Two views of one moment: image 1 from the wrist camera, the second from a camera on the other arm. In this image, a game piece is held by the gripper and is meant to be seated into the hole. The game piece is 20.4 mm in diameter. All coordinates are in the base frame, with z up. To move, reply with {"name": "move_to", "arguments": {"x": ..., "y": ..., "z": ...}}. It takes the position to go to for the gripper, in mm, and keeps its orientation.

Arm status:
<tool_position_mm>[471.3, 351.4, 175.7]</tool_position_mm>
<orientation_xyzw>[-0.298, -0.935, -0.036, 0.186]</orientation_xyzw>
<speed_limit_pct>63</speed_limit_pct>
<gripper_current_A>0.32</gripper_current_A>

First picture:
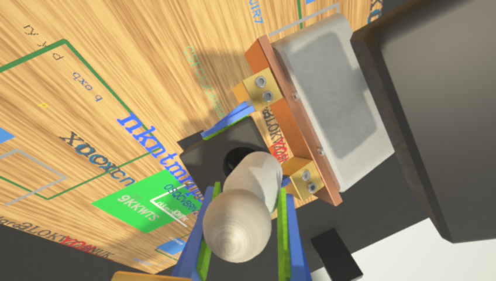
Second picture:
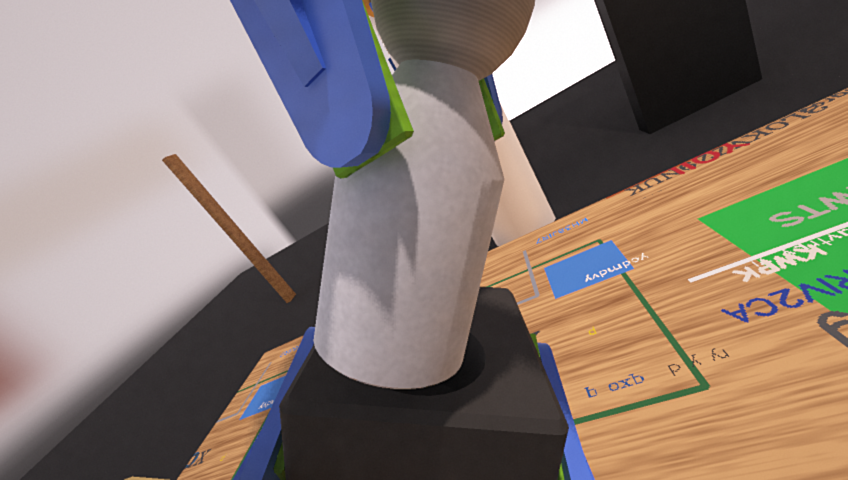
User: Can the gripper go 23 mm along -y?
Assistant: {"name": "move_to", "arguments": {"x": 471.3, "y": 328.4, "z": 175.7}}
